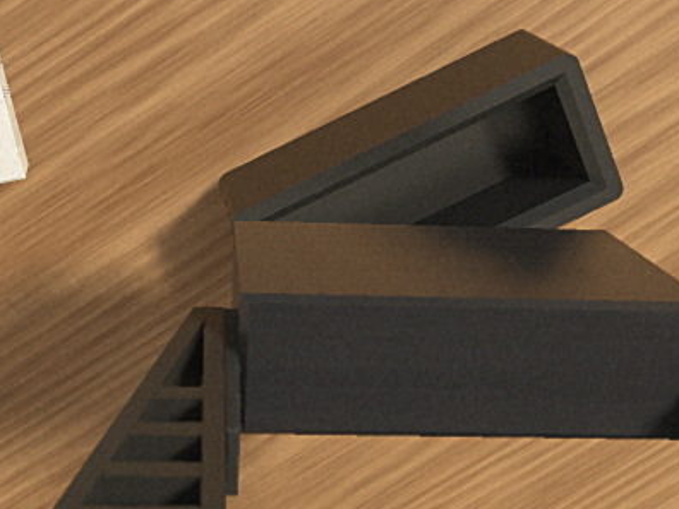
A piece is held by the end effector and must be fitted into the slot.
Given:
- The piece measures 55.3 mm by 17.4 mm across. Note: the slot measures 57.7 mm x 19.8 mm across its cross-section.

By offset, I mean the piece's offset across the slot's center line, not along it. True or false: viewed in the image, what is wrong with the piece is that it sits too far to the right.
False
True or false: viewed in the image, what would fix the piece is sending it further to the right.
True
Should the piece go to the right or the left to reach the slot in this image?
The right
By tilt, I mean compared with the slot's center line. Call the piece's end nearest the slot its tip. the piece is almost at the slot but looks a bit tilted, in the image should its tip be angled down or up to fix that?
its tip should be angled up.
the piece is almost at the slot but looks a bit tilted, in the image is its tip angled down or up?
its tip is angled down.
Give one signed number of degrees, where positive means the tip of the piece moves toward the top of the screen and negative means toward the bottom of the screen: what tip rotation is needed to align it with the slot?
6
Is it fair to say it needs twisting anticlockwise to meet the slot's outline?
Yes
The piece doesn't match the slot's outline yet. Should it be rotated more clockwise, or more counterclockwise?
It should be rotated more counterclockwise.
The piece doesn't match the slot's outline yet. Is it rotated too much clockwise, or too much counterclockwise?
It's rotated too much clockwise.
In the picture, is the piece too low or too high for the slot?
It's too high in the picture.
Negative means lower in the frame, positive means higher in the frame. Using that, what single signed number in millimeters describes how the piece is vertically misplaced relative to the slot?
+0.6 mm
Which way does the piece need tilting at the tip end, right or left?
Left
